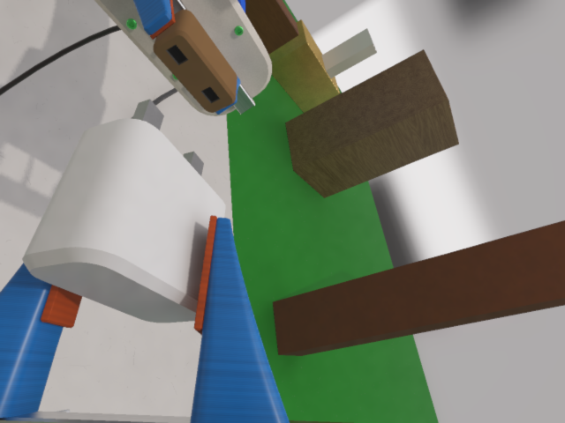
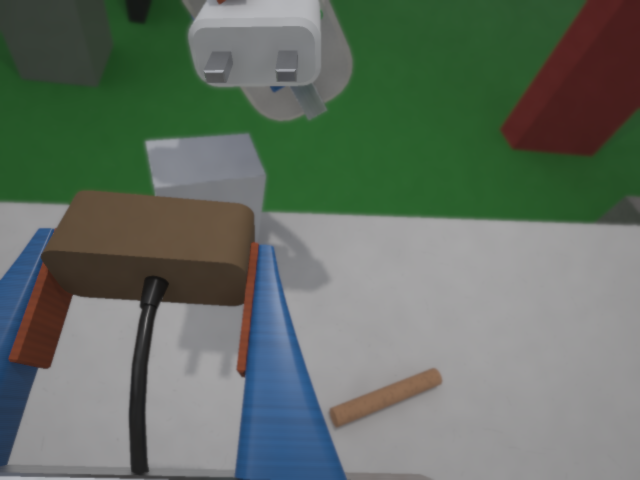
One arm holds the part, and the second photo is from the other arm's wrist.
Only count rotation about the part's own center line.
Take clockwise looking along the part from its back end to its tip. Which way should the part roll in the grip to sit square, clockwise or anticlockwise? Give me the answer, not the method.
Clockwise
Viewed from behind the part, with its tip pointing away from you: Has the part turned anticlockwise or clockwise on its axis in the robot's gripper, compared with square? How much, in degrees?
Anticlockwise, 26°
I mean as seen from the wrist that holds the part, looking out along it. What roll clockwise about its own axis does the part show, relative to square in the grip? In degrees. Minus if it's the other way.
-26
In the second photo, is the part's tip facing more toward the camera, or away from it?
Toward
